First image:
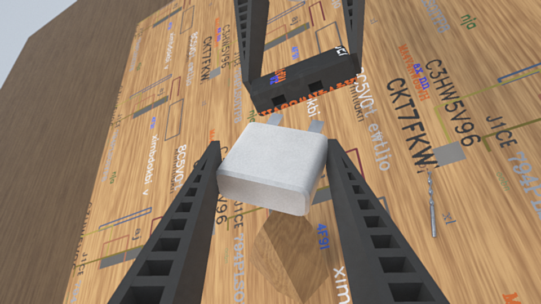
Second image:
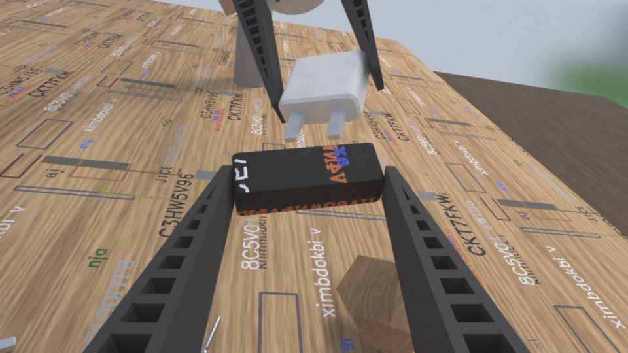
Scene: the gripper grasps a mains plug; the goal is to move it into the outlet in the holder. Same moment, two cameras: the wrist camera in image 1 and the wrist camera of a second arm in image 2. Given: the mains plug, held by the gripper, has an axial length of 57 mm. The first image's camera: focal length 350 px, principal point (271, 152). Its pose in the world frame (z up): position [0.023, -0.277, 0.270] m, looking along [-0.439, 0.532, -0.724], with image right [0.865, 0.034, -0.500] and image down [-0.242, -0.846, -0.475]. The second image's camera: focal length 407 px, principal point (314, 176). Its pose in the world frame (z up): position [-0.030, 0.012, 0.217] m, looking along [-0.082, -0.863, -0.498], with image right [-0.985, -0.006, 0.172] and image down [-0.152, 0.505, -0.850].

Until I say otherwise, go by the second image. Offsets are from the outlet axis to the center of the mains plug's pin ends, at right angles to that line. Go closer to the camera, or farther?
Closer.
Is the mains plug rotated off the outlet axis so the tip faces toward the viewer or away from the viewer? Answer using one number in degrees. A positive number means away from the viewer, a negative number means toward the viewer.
-5
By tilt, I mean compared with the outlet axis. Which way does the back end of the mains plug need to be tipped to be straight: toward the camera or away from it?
The back end needs to be tipped toward the camera.
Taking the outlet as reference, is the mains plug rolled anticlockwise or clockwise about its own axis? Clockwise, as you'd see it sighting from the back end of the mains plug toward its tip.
clockwise
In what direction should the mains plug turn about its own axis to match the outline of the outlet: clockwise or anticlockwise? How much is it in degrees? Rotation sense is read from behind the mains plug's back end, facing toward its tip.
anticlockwise, 21°
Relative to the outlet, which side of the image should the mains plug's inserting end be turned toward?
Right
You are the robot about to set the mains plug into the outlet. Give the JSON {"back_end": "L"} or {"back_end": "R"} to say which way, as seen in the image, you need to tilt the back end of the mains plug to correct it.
{"back_end": "L"}
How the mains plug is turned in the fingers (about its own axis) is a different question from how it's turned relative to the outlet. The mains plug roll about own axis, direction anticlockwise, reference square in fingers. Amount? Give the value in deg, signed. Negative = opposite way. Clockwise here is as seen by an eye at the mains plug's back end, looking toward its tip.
1
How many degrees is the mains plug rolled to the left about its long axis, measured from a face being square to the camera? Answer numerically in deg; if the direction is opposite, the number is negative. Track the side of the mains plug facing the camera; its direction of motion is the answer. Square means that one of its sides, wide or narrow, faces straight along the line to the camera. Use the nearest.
28
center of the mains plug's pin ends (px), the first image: (298, 119)
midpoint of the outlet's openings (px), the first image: (297, 93)
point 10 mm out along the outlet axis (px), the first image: (298, 101)
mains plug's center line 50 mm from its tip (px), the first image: (265, 183)
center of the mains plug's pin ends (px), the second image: (311, 138)
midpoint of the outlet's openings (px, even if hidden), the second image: (312, 159)
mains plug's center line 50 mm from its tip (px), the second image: (329, 73)
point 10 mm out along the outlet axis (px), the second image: (308, 142)
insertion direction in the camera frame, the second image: [0.17, 0.79, -0.59]
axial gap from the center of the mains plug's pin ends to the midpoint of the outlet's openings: 17.5 mm
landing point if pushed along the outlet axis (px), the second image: (317, 167)
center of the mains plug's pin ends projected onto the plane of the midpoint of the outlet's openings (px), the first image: (296, 105)
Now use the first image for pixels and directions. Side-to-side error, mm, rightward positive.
-1.6 mm
